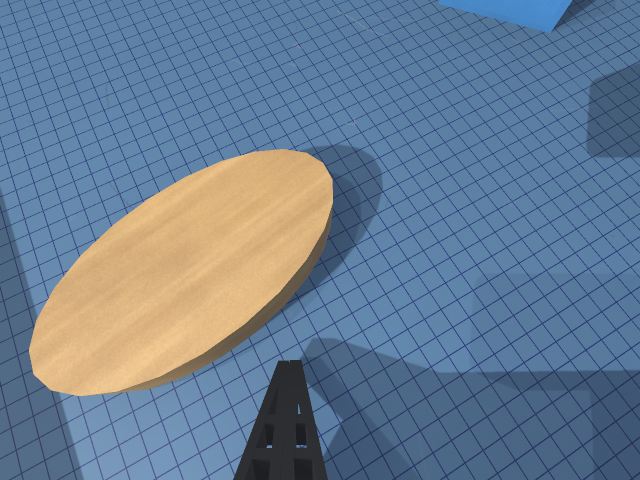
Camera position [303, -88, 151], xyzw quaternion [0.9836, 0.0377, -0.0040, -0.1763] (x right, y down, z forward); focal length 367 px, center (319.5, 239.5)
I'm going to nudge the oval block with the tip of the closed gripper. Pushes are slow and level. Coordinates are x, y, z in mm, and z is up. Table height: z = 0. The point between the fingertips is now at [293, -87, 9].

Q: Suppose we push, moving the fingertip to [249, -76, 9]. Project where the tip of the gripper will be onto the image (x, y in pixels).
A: [176, 328]

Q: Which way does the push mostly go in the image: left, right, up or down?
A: left

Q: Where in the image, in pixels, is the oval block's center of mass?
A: [203, 266]

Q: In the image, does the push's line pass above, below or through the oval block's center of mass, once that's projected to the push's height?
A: Below it

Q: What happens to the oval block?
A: It slides, and turns clockwise by about 20° (seen from above).
